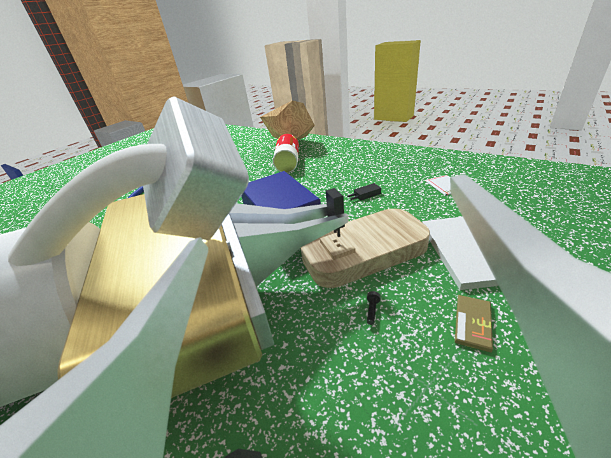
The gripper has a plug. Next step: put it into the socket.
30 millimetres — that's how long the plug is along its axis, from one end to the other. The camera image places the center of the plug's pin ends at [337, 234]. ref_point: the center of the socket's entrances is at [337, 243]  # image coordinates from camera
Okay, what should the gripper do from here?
It's lined up and straight, so slide it straight in.

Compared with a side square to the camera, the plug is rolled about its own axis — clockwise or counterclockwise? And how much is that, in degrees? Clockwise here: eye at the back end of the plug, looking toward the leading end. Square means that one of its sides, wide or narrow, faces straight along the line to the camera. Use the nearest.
Hard to tell from this view: somewhere between 13° counterclockwise and 49° counterclockwise. I'd look again from closer, or from another side.
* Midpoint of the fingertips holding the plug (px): [342, 212]
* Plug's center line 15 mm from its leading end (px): [335, 214]
